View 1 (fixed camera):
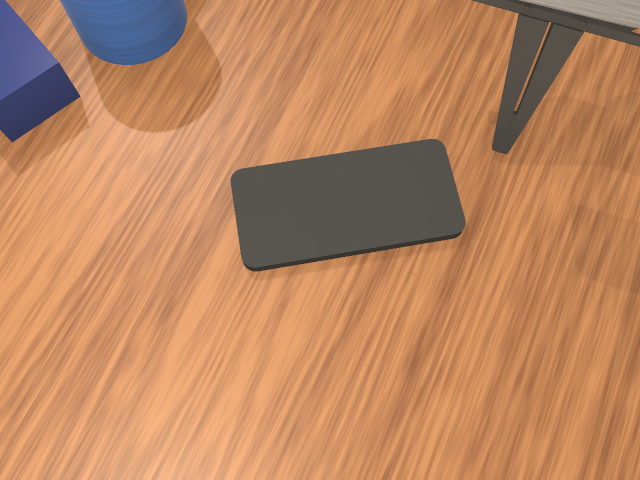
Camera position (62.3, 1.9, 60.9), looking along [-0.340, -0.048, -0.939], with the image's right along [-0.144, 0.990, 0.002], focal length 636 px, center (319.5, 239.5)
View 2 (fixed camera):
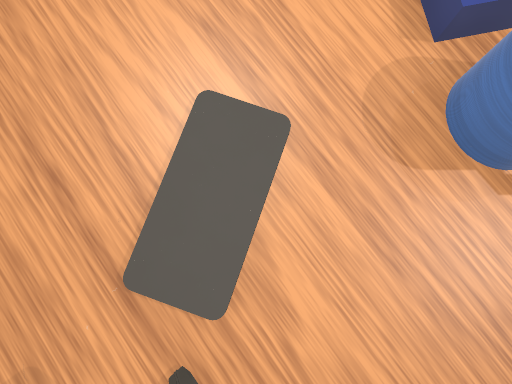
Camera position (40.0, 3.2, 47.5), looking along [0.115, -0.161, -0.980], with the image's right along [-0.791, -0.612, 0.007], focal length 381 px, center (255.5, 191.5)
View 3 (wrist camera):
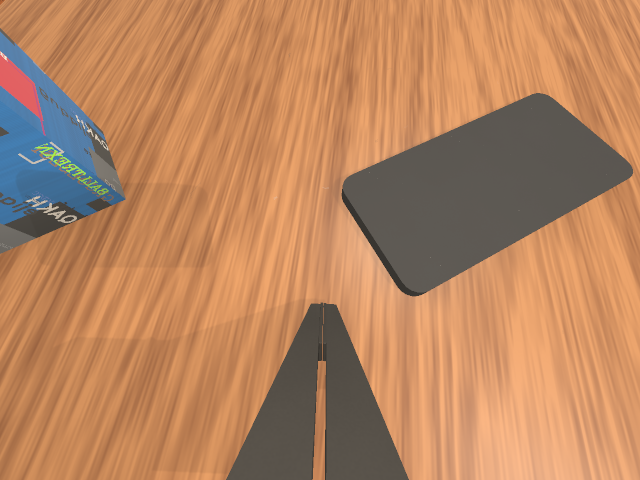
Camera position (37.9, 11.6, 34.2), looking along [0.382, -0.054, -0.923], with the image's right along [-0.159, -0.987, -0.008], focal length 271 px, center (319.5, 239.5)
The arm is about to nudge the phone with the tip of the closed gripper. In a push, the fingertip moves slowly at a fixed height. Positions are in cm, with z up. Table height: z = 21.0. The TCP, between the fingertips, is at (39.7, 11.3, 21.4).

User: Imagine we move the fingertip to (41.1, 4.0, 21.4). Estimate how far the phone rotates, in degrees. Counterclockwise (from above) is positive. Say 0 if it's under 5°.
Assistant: 13
